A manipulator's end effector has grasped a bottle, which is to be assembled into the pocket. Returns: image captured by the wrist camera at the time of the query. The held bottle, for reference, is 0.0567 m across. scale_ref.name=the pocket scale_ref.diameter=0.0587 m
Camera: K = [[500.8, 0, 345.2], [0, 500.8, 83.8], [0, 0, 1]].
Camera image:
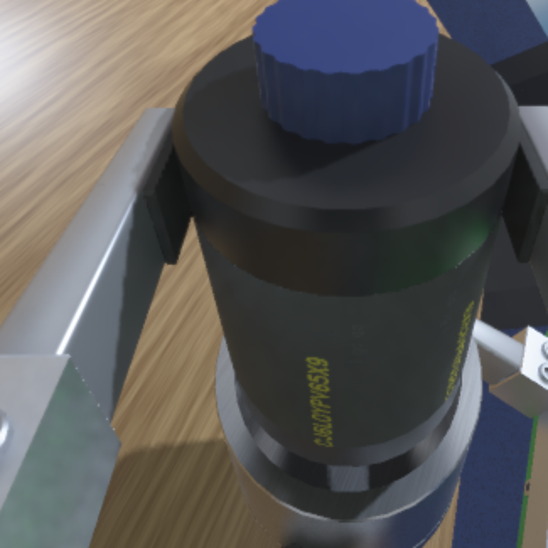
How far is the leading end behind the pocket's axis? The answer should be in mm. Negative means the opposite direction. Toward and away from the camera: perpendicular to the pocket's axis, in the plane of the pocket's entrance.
-0.1
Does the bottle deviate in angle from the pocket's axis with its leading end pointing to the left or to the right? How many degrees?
0.1° right
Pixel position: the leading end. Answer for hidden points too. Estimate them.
(348, 335)
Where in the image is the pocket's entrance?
(347, 353)
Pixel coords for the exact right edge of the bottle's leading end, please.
(452, 335)
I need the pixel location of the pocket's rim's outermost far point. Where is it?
(347, 258)
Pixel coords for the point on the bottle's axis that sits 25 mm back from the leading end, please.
(347, 275)
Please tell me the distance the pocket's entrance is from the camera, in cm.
14.9 cm
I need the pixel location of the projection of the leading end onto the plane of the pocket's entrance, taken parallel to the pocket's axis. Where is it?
(348, 354)
